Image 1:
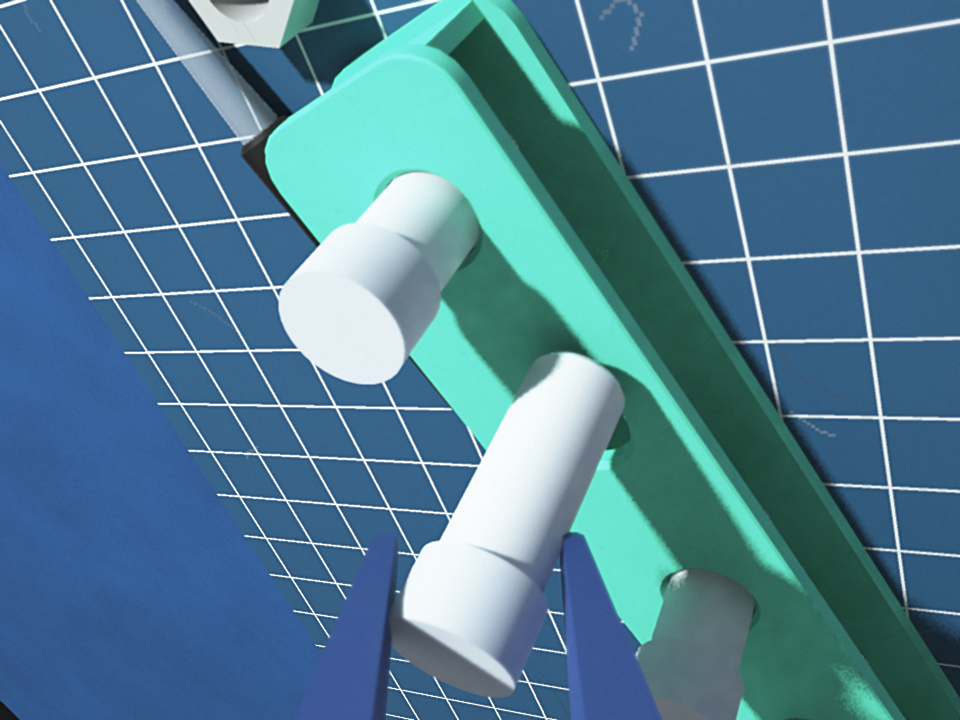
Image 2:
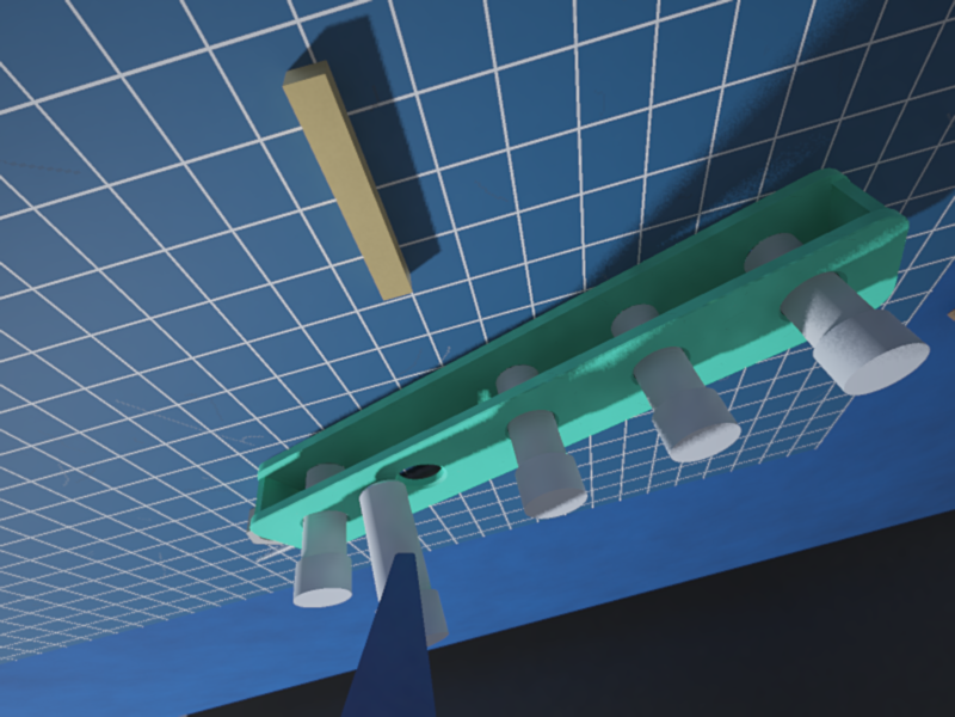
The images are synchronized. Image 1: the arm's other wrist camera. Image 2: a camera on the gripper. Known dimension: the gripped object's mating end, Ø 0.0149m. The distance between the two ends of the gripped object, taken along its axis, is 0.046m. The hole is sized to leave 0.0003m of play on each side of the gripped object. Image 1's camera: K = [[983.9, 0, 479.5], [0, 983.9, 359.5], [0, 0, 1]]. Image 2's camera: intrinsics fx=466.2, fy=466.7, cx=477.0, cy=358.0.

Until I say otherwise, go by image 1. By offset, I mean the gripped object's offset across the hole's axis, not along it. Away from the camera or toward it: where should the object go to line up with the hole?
Away from it
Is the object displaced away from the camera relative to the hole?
No
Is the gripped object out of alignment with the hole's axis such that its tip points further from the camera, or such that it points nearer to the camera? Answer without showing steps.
nearer
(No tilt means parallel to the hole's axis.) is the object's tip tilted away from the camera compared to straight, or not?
no
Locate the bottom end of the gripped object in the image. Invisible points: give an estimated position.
(578, 383)
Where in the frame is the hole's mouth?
(581, 430)
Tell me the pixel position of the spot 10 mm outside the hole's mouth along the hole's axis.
(560, 474)
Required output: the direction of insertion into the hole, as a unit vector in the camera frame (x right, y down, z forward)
[0.39, -0.62, 0.68]
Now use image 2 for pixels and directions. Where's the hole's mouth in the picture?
(421, 477)
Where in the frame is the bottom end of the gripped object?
(382, 490)
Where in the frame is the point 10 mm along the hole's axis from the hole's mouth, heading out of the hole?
(424, 505)
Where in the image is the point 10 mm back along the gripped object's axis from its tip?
(388, 519)
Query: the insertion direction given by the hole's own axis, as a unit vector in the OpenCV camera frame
[-0.18, -0.73, 0.65]
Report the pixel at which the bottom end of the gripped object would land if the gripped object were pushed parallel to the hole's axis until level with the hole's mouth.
(382, 481)
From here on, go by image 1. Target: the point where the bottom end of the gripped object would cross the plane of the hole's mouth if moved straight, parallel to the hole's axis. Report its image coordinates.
(585, 370)
